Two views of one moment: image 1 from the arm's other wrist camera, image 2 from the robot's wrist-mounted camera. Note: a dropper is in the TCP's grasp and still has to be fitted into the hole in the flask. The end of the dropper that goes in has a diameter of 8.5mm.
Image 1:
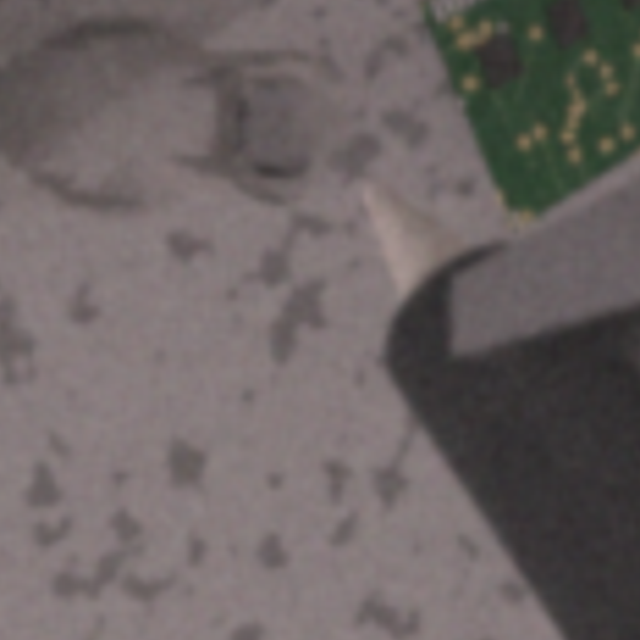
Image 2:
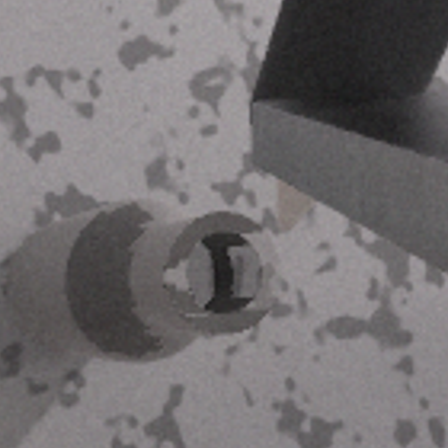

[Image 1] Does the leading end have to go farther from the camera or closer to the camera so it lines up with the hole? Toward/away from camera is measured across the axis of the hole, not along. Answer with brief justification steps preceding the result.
Image 1: leading end at (372,188), hole at (283,127)
Image 2: leading end at (284,224), hole at (224,272)
Let g be the gap along the axis, d the offset away from image 1's camera, and s the offset downward in image 1
s ≈ 4.1 mm
In image 1 it looks 7.3 mm out along the axis: 0.45 g + 0.89 d - 0.03 s = 7.3
In image 2 it looks 6.4 mm out along the axis: 0.29 g - 0.96 d - 0.04 s = 6.4
Solving: g = 18.8 mm, d = -1.2 mm
=> Farther
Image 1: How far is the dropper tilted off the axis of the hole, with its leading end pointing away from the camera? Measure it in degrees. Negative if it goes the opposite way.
-2
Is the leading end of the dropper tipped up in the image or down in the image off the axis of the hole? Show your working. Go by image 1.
Leading end at (372,188)
30 mm back along its center line: (557,434)
If it were straight, that would be at (606,224)
The difference has a component of 219.7 px down in the image
At about 15.6 px/mm, that's 219.7 / 15.6 = 14.1 mm
Its back end leans asin(14.1 / 30) = 28° that way, so its leading end points up in the image
=> Up
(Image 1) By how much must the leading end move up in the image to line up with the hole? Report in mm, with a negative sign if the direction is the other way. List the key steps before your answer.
Leading end at (372,188), hole at (283,127)
Gap along the axis ≈ 18.8 mm
Pushed straight in, it lands at (265,173)
Its miss has a component of 47.9 px down in the image
Scale that way ≈ 11.63 px/mm
Offset = 47.9 / 11.63 = 4.1 mm
=> 4.1
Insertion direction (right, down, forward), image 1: [-0.51, -0.27, 0.81]
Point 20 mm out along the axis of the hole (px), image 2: (283,267)
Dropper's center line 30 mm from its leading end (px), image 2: (356,40)
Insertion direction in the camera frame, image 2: [-0.30, 0.27, 0.91]
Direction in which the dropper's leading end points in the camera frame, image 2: [-0.18, 0.69, 0.70]
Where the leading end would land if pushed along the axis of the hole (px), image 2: (229,233)
